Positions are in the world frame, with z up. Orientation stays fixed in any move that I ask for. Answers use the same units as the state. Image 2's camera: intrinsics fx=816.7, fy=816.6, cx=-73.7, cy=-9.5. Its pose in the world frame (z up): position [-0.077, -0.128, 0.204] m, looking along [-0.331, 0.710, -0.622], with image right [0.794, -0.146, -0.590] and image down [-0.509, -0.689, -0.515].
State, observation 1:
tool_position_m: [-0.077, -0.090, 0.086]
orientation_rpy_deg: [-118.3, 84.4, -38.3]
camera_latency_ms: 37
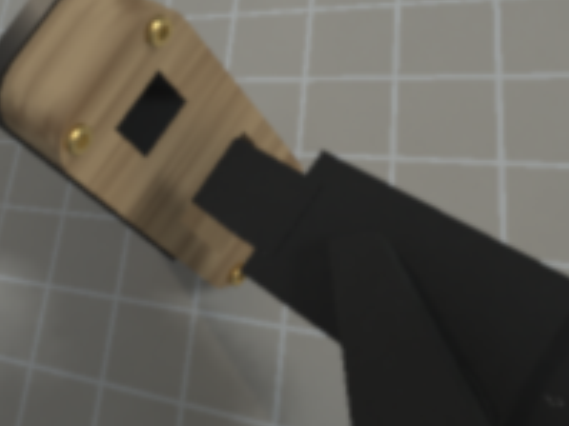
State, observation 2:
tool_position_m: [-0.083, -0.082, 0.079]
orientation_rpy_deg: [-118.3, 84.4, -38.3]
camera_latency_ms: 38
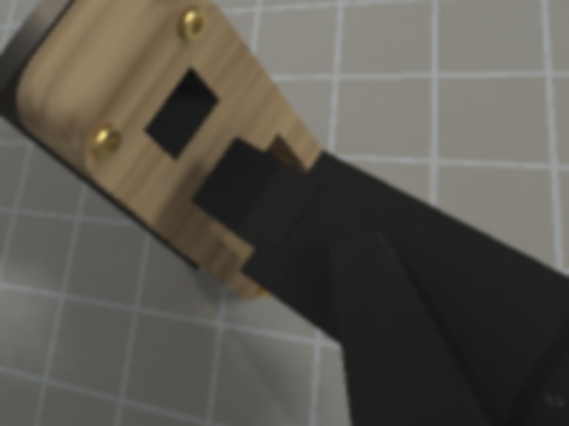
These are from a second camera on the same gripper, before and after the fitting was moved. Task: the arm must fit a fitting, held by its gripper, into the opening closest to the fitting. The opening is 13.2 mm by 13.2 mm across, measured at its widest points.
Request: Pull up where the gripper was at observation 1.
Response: [-0.077, -0.090, 0.086]
